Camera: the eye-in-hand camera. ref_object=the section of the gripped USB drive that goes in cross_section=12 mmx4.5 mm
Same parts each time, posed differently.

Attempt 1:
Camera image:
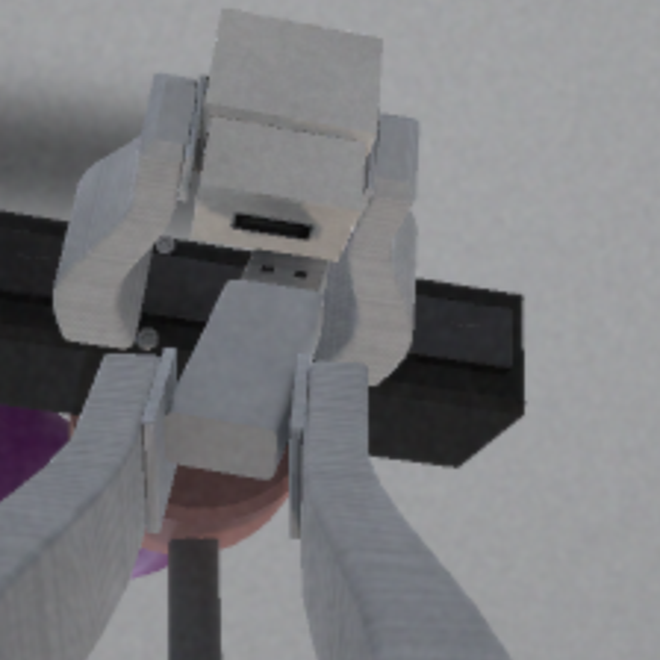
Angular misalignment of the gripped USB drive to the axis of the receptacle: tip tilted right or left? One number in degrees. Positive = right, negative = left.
8.8

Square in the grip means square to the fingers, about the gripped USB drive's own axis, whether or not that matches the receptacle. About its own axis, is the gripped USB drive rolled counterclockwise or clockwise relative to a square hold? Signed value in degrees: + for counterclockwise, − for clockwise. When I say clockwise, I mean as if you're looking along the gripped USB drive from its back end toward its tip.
-2.8

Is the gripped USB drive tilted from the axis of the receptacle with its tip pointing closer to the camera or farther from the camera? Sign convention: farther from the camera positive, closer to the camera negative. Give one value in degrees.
30.6

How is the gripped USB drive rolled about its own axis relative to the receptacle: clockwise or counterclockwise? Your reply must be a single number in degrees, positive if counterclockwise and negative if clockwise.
11.5

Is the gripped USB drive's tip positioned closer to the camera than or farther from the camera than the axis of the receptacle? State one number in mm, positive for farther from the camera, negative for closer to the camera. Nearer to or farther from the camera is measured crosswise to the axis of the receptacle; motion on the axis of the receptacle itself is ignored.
1.8

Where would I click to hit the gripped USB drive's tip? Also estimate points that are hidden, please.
[290, 265]

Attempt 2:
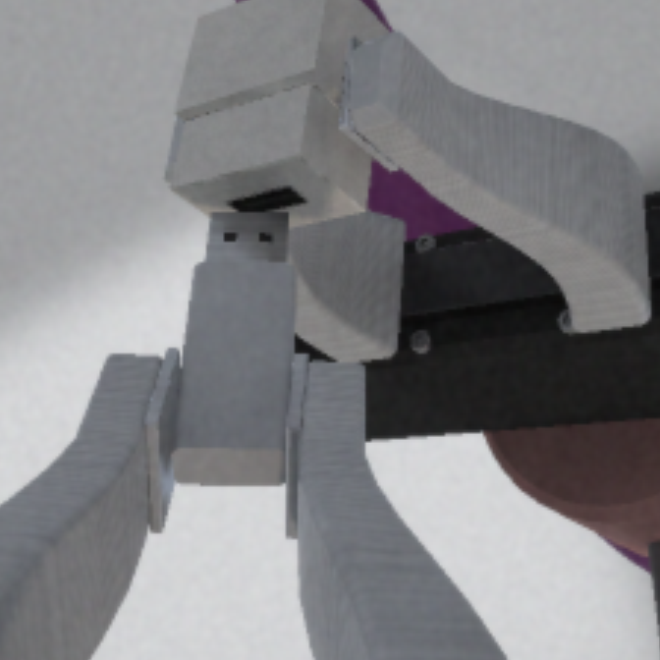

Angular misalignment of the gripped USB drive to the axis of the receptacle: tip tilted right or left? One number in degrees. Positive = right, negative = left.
-4.3

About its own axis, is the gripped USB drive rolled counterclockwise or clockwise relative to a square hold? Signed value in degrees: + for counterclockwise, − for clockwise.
-0.6

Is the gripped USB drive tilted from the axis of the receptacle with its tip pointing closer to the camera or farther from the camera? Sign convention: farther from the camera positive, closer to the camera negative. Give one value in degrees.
18.5

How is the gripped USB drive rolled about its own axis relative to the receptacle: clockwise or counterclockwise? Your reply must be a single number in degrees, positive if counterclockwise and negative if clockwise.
-34.7

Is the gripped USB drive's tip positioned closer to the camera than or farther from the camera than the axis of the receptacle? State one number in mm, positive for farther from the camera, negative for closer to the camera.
1.7

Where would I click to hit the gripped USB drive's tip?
[250, 221]

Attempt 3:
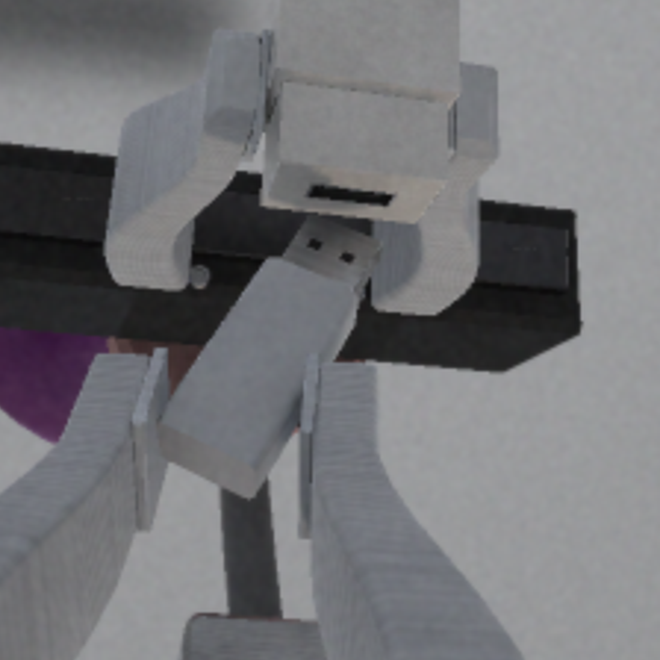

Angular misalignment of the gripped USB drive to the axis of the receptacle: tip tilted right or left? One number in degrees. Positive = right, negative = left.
22.5

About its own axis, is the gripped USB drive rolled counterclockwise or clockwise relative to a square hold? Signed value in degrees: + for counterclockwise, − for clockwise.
-4.9

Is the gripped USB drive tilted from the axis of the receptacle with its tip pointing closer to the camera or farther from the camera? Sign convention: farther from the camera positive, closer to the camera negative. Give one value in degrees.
24.3

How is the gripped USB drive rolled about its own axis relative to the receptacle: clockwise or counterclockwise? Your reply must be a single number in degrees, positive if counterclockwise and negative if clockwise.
11.9

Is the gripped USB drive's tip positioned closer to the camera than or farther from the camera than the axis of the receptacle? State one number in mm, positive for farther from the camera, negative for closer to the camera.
4.3

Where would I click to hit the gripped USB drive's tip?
[345, 236]

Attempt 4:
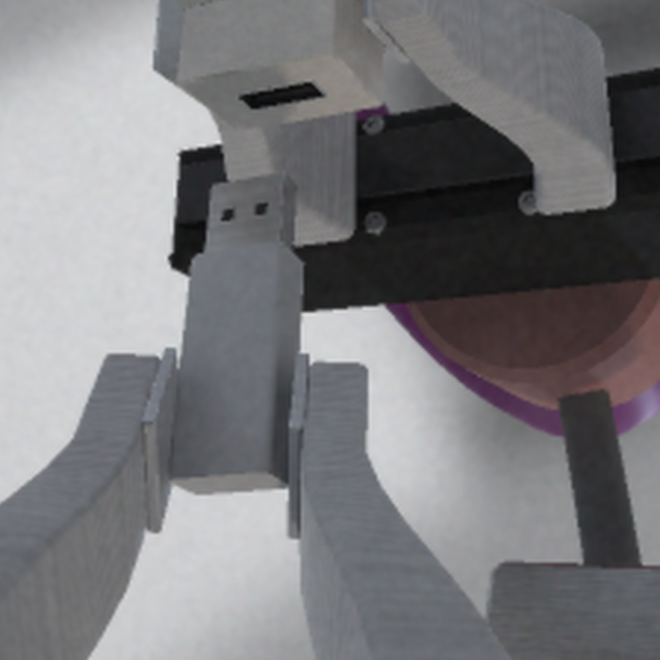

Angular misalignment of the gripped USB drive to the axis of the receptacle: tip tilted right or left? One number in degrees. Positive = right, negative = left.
0.3

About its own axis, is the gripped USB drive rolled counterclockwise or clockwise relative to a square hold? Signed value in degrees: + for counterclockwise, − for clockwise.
22.7

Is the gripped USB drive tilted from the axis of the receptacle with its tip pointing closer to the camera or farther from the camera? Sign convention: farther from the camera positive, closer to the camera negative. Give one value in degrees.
6.8

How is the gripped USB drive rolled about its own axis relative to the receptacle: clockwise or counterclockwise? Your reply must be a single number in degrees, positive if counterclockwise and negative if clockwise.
-2.3

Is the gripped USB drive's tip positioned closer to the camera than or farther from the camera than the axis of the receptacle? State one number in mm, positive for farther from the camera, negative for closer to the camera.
5.0

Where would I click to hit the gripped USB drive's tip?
[254, 184]

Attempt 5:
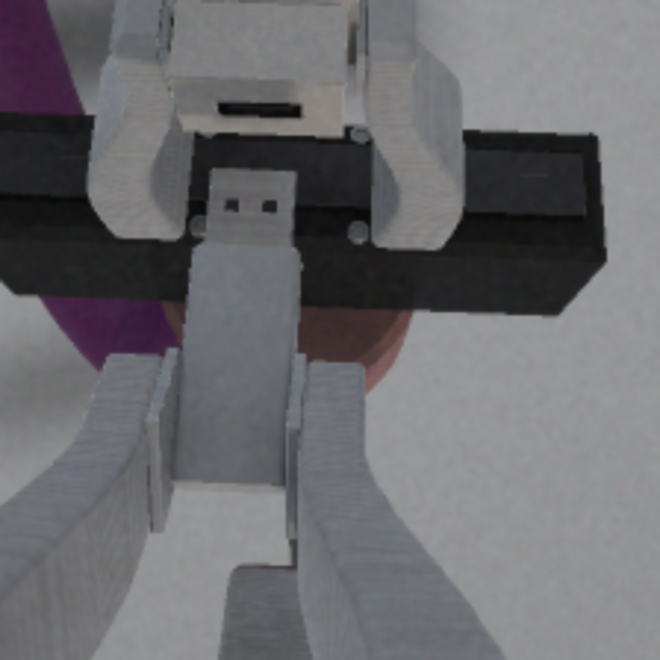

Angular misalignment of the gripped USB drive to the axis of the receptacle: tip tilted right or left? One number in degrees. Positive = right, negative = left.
0.2

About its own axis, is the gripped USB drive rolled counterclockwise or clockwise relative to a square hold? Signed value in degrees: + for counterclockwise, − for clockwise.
-1.0

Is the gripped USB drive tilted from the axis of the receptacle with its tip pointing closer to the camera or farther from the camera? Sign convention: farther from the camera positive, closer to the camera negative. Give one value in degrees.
0.3

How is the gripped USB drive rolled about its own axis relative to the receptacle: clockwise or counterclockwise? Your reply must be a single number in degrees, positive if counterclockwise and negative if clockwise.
0.0

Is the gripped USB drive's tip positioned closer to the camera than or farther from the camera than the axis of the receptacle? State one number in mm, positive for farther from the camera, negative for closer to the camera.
0.0

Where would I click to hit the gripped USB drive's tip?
[254, 175]
